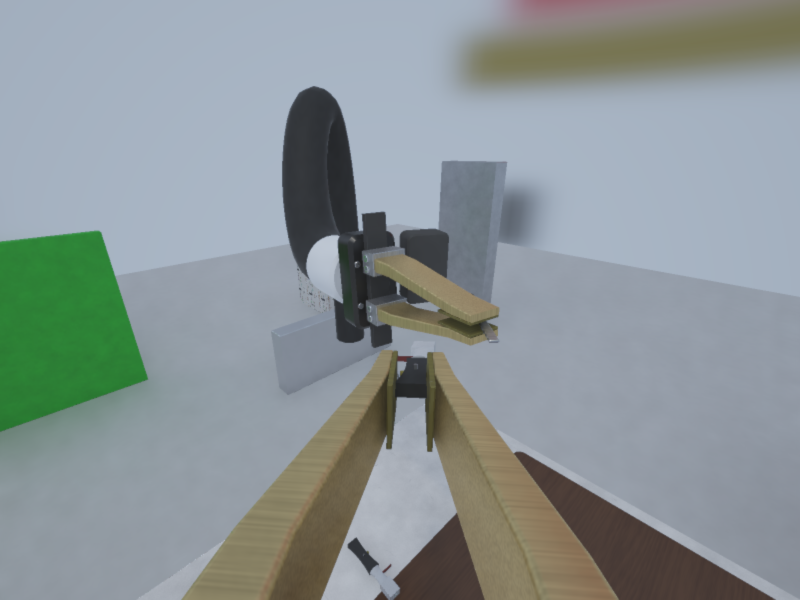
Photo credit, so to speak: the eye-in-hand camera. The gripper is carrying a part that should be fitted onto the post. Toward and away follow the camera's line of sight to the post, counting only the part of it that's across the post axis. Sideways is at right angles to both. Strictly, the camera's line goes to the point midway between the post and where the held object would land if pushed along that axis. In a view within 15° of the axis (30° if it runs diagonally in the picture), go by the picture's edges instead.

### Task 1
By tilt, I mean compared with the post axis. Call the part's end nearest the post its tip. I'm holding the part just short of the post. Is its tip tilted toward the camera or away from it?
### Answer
Away from the camera.
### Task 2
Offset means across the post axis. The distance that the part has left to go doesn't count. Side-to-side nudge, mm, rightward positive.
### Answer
32.5 mm
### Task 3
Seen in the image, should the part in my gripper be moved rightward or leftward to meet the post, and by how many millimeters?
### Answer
Rightward, 32.5 mm
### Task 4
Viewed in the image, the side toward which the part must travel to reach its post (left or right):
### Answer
Right
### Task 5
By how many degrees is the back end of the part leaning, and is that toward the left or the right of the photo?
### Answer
4°, toward the left.
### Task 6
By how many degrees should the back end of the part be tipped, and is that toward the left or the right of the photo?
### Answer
4°, toward the right.
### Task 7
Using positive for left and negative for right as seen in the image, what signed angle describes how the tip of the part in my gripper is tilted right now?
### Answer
-4°
